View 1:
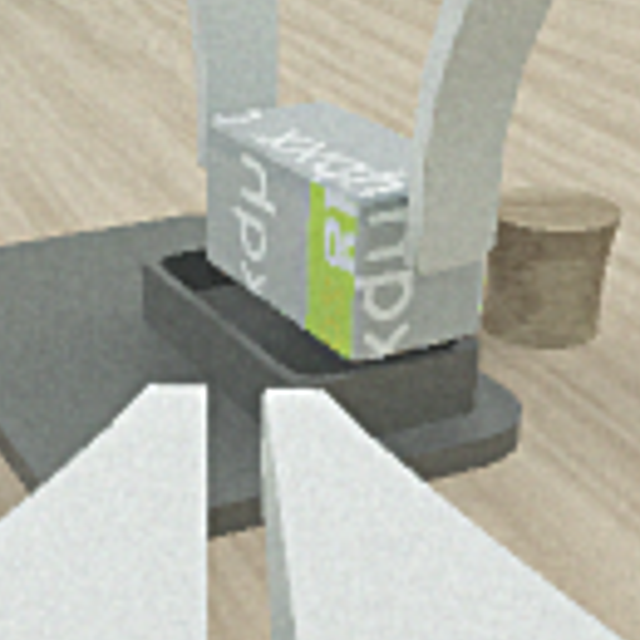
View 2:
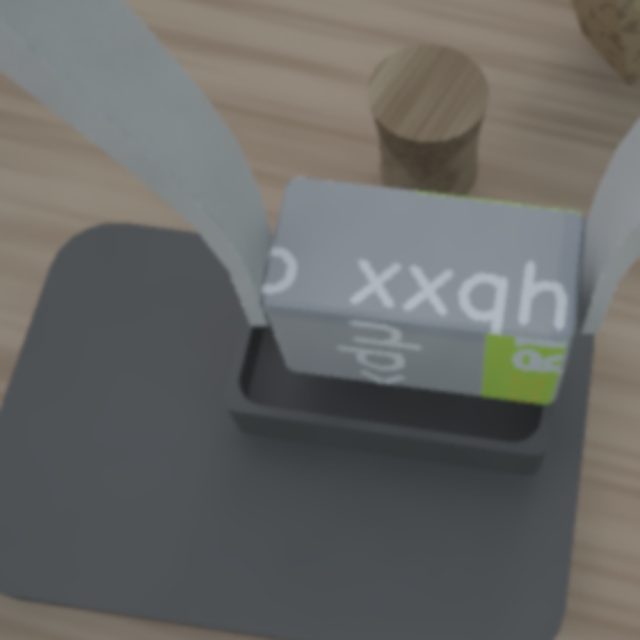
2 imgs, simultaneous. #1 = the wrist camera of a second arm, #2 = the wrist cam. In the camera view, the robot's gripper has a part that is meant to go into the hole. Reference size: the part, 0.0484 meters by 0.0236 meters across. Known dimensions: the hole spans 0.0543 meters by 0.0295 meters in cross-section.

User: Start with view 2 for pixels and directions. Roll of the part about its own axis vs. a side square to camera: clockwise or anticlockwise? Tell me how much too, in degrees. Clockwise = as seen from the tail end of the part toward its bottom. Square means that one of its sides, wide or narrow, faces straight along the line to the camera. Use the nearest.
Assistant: clockwise, 10.9°
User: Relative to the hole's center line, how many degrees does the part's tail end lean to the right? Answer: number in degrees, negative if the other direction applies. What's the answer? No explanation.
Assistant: -0.7
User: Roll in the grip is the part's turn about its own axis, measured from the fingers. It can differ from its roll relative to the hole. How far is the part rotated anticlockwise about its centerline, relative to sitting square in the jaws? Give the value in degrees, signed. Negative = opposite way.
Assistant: -7.2
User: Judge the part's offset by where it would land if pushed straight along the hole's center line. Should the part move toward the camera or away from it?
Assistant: toward
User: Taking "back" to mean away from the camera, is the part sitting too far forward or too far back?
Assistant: too far back
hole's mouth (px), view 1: (299, 297)
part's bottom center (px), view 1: (335, 295)
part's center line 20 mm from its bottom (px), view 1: (339, 175)
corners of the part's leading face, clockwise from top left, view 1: (208, 260), (320, 239), (478, 334), (352, 362)
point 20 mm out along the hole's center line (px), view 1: (302, 180)
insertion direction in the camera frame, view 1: [0.01, 0.88, 0.48]
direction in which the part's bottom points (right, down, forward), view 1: [0.01, 0.88, 0.47]
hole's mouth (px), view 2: (398, 349)
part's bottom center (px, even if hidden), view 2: (428, 330)
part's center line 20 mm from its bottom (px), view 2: (426, 271)
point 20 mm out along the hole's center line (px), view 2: (393, 292)
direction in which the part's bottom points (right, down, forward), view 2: [-0.01, 0.34, 0.94]
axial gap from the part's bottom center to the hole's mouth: 1.6 mm
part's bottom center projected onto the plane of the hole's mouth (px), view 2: (429, 334)
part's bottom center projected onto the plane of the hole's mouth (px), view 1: (334, 304)
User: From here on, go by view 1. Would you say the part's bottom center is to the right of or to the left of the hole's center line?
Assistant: right
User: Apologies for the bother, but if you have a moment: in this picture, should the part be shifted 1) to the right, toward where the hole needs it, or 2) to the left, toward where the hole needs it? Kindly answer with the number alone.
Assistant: 2
